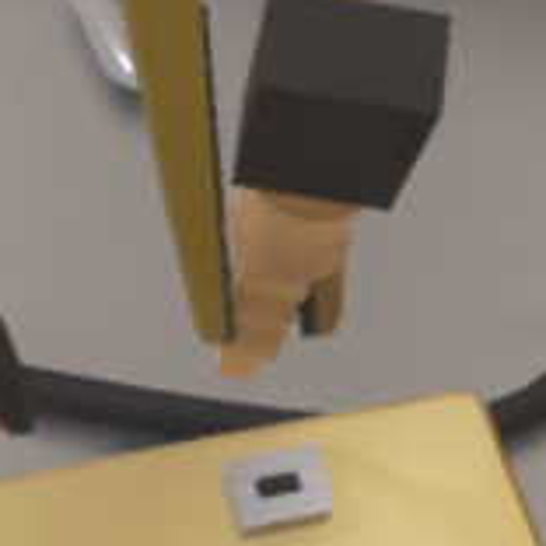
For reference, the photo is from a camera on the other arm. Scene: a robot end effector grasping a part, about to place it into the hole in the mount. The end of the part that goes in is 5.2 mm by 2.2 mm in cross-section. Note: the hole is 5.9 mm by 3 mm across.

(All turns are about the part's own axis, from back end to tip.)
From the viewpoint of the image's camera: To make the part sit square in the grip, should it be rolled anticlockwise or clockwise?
Anticlockwise
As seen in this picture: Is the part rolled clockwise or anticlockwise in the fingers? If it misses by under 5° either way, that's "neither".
Clockwise
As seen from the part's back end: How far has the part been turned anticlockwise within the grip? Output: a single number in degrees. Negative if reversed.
-14
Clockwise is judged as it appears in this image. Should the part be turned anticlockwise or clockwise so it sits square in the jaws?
Anticlockwise
